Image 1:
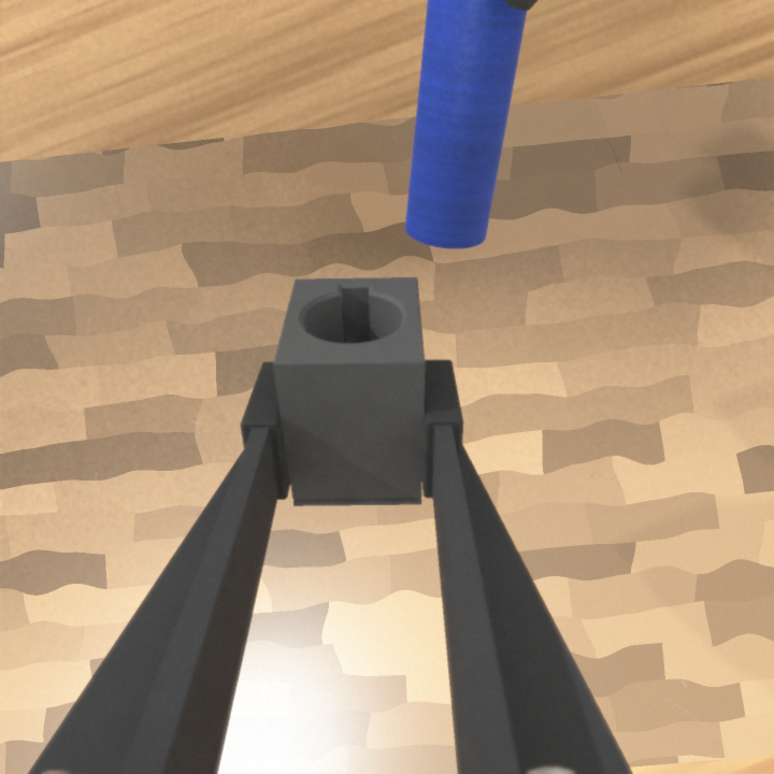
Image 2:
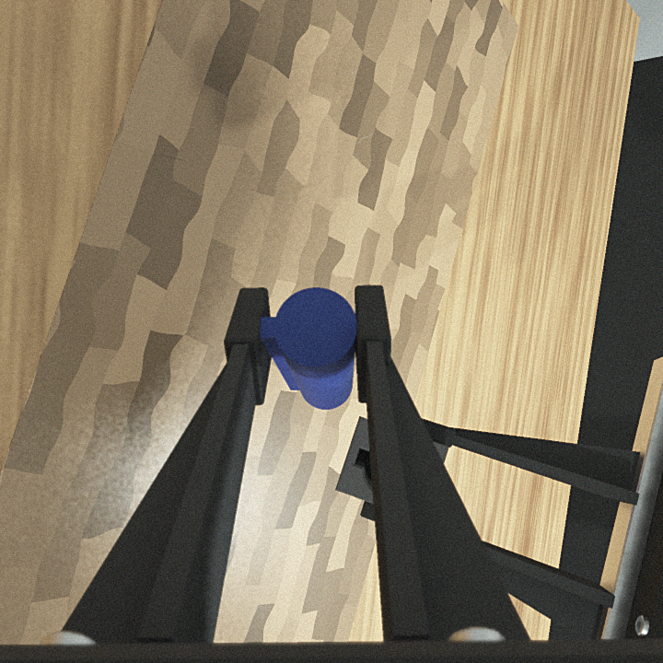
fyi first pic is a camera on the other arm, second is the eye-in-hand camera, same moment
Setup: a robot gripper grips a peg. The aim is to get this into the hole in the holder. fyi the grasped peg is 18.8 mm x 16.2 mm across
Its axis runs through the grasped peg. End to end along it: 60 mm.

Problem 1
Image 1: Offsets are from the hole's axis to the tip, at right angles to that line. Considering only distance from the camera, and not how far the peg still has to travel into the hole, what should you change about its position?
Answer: Move it closer to the camera
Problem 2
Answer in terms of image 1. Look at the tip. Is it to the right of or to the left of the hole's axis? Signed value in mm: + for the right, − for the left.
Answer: 16.9
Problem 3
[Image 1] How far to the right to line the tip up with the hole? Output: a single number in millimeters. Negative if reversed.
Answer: -16.9
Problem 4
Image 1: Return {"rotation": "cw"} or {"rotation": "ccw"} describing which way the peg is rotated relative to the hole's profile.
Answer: {"rotation": "ccw"}
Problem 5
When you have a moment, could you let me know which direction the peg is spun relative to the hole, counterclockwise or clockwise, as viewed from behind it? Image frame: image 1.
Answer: Counterclockwise
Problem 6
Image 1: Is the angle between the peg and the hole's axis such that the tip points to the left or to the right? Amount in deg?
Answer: 5 deg left
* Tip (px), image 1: (445, 231)
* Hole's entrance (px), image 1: (352, 314)
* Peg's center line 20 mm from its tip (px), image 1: (460, 126)
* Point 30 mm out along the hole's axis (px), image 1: (342, 127)
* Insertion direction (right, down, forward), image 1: [0.02, 0.81, 0.59]
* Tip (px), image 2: (326, 383)
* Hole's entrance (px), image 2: (392, 468)
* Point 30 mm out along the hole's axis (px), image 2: (397, 475)
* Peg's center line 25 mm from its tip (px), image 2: (322, 365)
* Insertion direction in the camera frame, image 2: [0.07, 0.19, 0.98]
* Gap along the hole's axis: 3.5 mm
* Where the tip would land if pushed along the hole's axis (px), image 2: (326, 384)
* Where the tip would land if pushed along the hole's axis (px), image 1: (444, 248)
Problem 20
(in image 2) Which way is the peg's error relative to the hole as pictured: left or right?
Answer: Left
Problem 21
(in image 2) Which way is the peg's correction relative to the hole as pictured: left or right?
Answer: Right
